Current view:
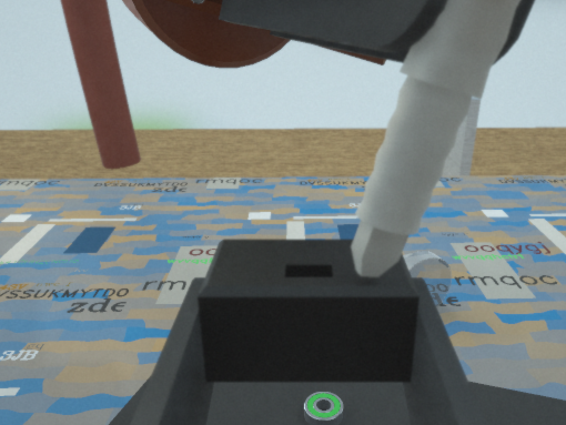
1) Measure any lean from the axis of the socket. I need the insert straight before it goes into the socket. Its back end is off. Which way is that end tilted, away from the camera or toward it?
Away from the camera.
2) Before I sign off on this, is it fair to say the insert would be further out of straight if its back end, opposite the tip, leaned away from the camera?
Yes
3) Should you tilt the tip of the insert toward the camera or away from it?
away
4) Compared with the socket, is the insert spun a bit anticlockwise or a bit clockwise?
anticlockwise
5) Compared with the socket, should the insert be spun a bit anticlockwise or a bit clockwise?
clockwise
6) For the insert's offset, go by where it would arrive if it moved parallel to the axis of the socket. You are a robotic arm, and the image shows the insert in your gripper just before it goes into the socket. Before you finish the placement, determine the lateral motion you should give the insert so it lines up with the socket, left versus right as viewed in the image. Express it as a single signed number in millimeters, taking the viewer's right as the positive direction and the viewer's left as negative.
-11.1 mm
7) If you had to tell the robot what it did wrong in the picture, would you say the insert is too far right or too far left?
I'd say it's too far right.
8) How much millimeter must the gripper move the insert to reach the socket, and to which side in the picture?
11.1 mm to the left
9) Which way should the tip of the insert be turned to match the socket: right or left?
Right
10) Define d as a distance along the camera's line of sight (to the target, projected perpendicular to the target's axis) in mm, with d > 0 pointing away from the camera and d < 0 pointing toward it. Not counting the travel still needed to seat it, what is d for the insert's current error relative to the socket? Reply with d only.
-2.9
